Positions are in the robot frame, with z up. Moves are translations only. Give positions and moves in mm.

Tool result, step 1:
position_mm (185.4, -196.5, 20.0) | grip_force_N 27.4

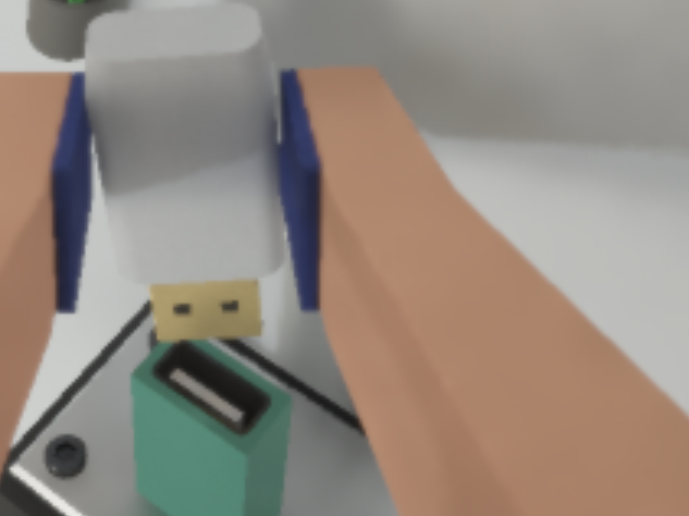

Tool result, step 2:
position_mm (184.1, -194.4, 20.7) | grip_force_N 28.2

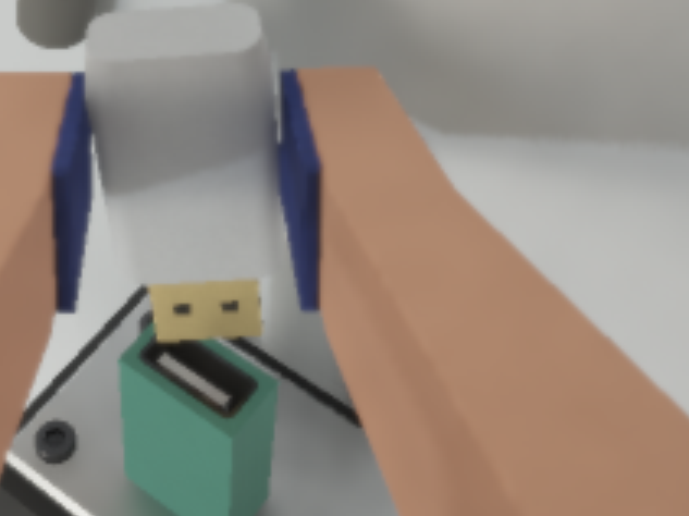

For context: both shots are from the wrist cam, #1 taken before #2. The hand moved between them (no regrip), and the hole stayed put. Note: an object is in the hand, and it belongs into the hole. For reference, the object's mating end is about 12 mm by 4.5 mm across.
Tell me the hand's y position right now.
-194.4
